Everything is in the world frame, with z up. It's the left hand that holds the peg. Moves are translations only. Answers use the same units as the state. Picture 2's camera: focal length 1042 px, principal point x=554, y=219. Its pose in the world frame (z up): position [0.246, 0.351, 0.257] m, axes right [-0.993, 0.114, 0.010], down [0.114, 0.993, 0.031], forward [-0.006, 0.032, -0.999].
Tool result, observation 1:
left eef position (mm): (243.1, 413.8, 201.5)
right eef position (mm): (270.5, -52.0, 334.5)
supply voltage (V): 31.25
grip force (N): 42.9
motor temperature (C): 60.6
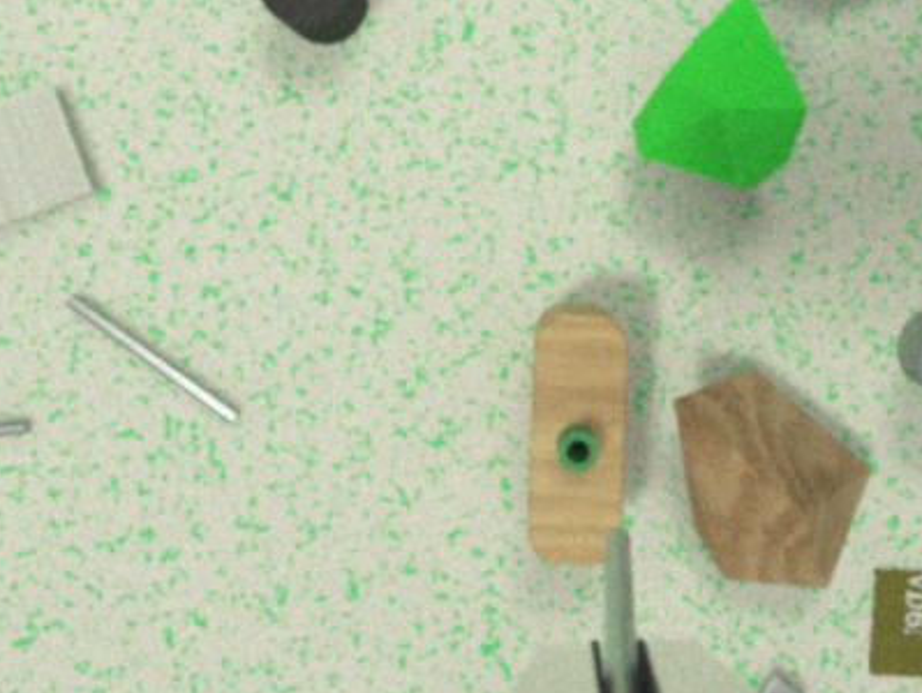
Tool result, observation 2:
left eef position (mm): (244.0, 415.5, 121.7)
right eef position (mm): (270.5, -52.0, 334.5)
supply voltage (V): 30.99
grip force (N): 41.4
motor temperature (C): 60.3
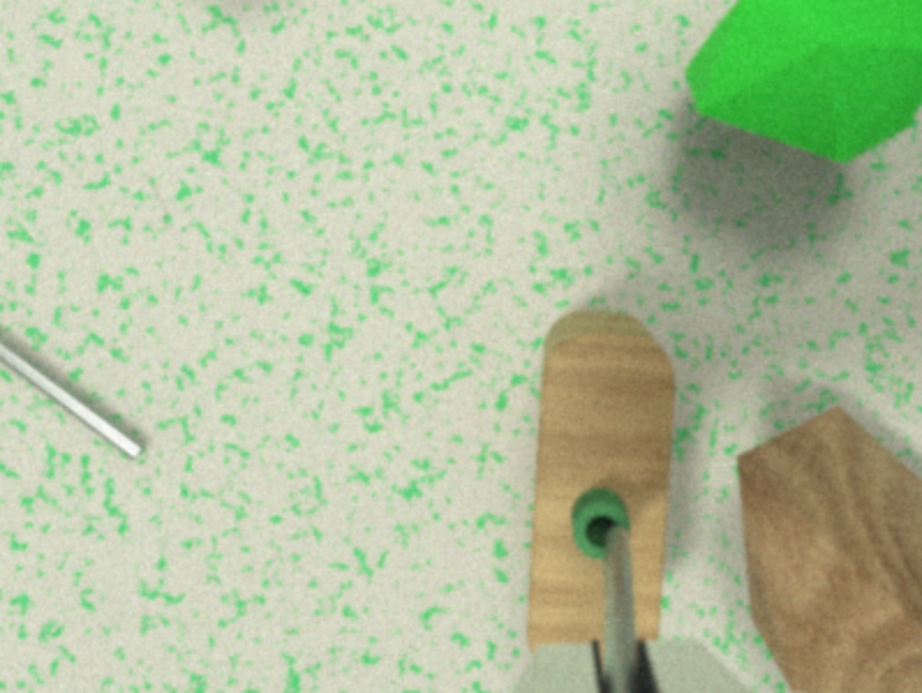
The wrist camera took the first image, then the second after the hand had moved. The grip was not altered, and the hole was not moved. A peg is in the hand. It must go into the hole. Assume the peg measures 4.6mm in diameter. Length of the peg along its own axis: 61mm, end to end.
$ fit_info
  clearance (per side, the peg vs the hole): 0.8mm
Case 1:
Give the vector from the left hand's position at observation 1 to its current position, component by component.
(0.9, 1.7, -79.8)
